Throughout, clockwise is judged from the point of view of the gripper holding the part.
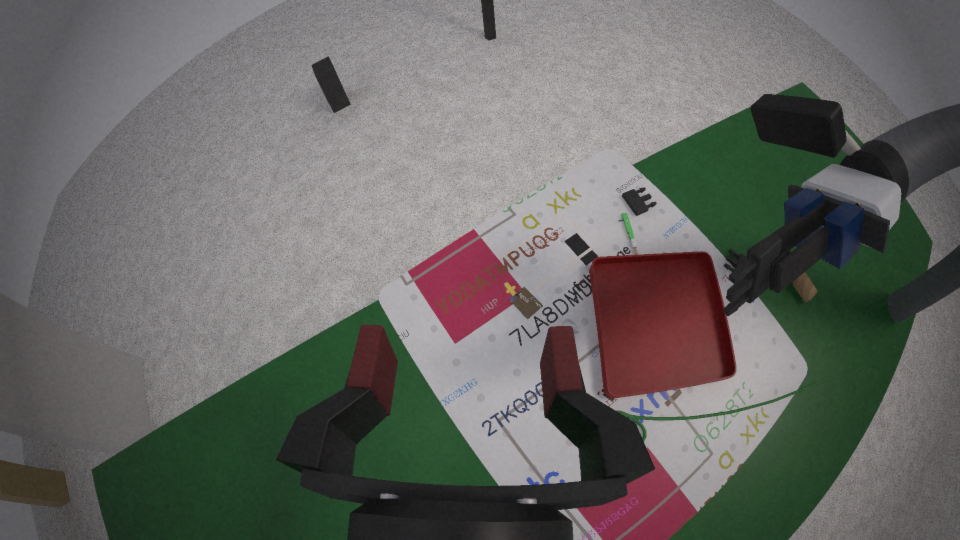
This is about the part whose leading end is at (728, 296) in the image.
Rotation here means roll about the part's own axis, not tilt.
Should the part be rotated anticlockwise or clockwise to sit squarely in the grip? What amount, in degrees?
14.3° clockwise
